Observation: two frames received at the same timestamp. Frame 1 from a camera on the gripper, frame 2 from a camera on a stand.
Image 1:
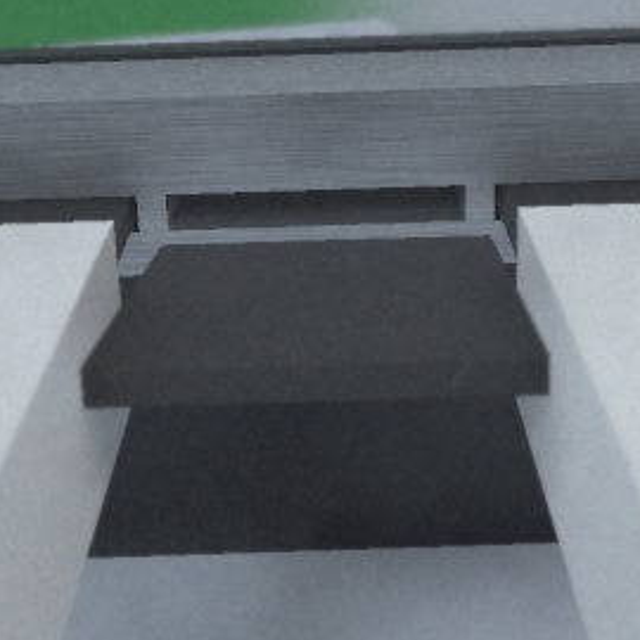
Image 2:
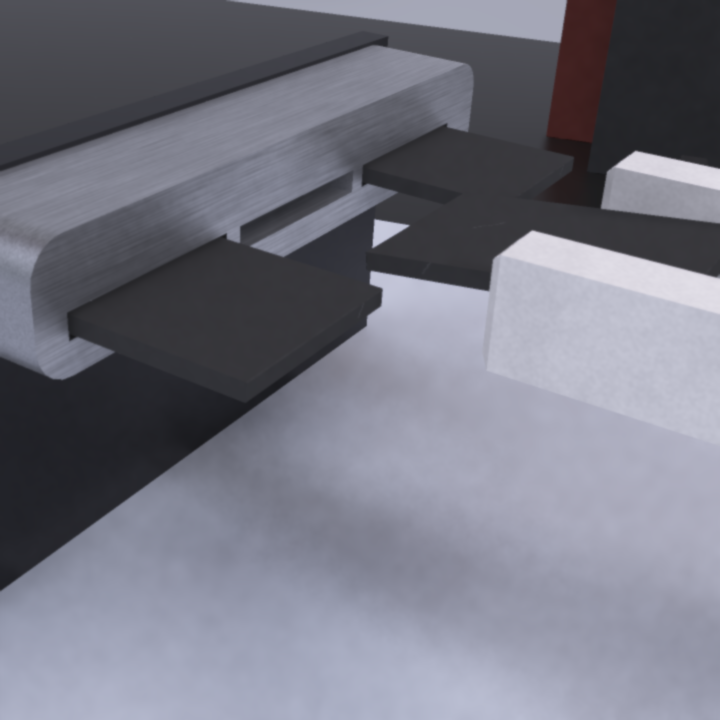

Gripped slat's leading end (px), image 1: (326, 254)
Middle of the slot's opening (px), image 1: (315, 208)
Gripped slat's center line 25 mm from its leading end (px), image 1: (321, 304)
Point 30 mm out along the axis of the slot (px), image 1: (314, 288)
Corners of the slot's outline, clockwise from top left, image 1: (165, 194), (465, 184), (465, 221), (168, 230)
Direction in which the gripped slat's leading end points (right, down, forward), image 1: [0.01, -0.26, 0.97]
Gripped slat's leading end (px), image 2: (418, 228)
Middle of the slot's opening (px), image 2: (300, 207)
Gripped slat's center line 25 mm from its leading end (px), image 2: (550, 247)
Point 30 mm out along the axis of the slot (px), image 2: (442, 249)
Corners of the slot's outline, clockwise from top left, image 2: (239, 226), (353, 169), (352, 192), (239, 251)
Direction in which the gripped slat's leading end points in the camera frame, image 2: [-0.85, -0.19, 0.49]
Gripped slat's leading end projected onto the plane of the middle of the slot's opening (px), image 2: (304, 195)
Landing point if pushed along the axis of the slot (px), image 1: (325, 192)
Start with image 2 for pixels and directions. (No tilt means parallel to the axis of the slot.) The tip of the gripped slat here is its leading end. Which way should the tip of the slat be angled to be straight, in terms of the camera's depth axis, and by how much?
Toward the camera, 4°
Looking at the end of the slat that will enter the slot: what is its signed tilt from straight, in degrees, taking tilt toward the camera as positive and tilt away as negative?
-4°
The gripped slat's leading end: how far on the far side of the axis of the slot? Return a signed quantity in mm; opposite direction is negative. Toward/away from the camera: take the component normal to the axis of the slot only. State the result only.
0
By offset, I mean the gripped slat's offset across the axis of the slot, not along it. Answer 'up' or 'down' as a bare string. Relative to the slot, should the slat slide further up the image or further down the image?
down
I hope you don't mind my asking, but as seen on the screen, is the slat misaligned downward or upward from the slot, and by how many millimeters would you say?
Upward, 2 mm
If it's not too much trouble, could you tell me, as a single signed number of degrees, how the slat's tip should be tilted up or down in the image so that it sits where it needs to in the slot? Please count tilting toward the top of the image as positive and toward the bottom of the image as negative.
+7°
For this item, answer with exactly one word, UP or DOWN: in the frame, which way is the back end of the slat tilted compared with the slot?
UP
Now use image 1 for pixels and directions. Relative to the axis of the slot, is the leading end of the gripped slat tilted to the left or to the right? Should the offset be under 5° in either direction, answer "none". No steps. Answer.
none
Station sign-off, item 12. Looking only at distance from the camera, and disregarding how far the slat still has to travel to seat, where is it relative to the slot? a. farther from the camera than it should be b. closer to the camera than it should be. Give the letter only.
b
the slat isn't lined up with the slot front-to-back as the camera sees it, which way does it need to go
back, away from the camera
